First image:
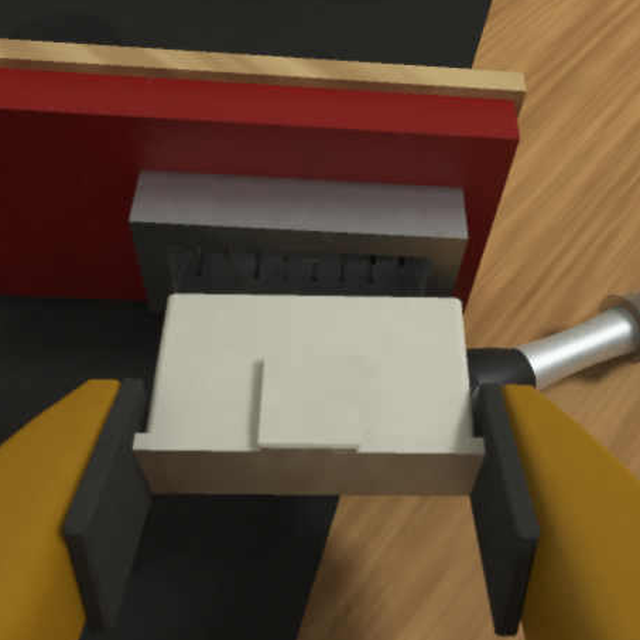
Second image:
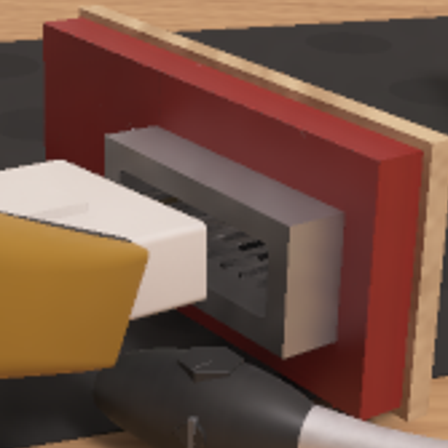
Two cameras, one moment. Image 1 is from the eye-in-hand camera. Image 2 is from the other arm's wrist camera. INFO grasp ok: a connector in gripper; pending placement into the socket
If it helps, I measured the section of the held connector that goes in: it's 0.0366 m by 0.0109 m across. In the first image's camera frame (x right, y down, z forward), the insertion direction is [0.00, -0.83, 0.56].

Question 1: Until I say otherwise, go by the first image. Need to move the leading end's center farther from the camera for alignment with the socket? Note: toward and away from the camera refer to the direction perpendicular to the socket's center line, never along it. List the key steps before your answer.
The first image: leading end at (315, 320), socket at (299, 277)
The second image: leading end at (129, 225), socket at (188, 240)
Let g be the gap along the axis, d the offset away from the first image's camera, and s the offset to the right in the first image
s ≈ 2.5 mm
In the first image it looks 5.5 mm out along the axis: 0.77 g + 0.64 d - 0.01 s = 5.5
In the second image it looks -4.0 mm across the axis (down is positive): 0.89 d + 0.45 s = -4.0
Solving: g = 12.0 mm, d = -5.8 mm
Answer: yes

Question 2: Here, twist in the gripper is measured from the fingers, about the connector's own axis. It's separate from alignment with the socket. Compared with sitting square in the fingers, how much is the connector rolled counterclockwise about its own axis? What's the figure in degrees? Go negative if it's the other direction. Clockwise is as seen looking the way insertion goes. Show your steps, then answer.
Across its leading end, its midline runs from (174, 318) to (456, 322)
Square in the fingers, that would run from (174, 318) to (456, 322)
So it's rolled about 0°
Answer: 0

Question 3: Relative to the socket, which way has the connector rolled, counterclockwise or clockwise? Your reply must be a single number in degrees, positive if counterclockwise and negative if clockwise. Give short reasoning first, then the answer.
Across its leading end, its midline runs from (174, 318) to (456, 322)
Matched to the socket, that would run from (173, 314) to (455, 326)
So it's rolled about 3° counterclockwise
Answer: 3
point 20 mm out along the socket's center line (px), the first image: (293, 396)
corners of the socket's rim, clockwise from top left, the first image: (164, 244), (432, 257), (420, 307), (174, 295)
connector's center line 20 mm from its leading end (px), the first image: (311, 460)
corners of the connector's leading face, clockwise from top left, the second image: (59, 157), (208, 223), (208, 301), (62, 227)
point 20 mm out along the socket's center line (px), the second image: (69, 269)
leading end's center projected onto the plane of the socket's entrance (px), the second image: (199, 209)
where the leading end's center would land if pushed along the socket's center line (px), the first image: (318, 251)
